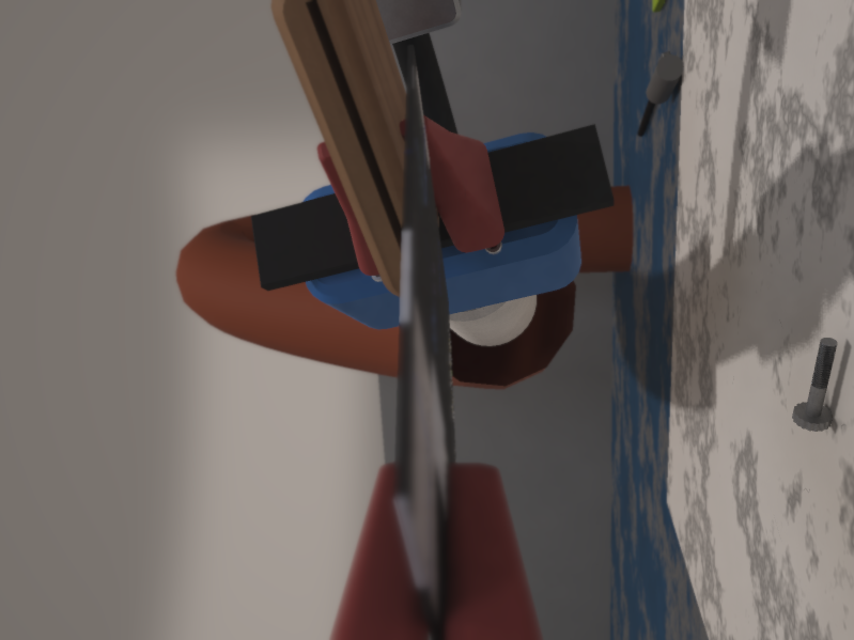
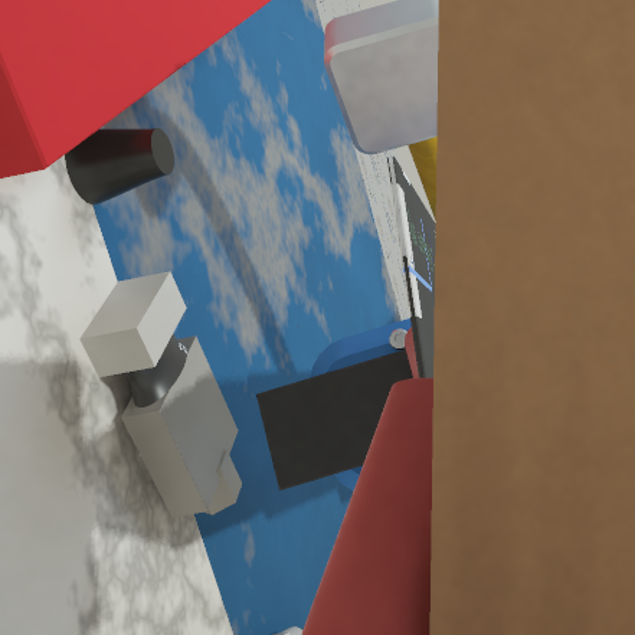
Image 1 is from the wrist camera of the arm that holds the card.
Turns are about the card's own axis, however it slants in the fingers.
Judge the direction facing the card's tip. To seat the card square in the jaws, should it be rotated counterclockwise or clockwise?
counterclockwise

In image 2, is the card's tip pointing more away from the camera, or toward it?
toward

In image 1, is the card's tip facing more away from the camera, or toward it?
away

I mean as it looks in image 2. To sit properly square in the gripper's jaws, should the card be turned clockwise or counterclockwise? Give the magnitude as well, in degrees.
7° counterclockwise
